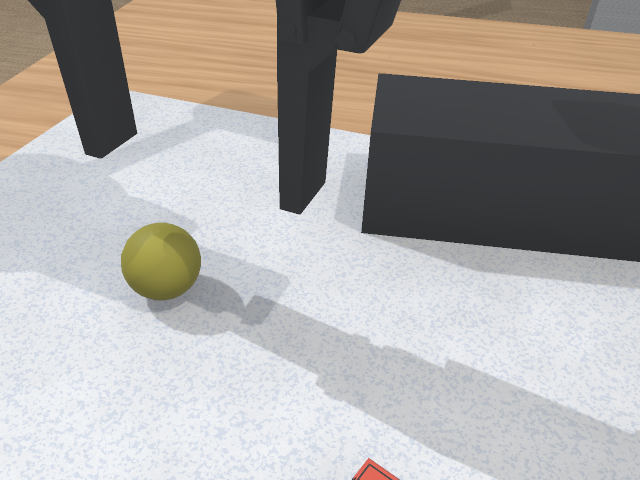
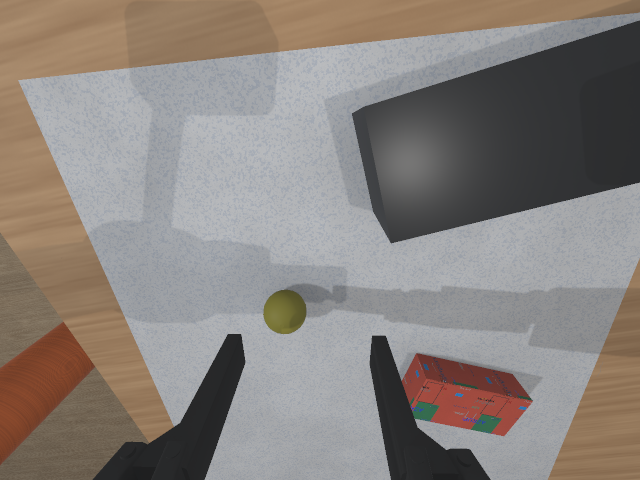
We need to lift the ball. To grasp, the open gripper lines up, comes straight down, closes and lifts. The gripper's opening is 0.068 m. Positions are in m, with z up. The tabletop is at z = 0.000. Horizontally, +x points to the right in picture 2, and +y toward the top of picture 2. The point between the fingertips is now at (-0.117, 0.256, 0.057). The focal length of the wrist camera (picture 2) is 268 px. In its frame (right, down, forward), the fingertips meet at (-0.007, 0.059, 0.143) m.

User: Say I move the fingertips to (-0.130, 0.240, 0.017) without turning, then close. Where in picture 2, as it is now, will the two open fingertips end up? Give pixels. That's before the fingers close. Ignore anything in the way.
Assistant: (243, 321) and (340, 322)

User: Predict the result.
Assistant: It's held firmly, and lifts cleanly.
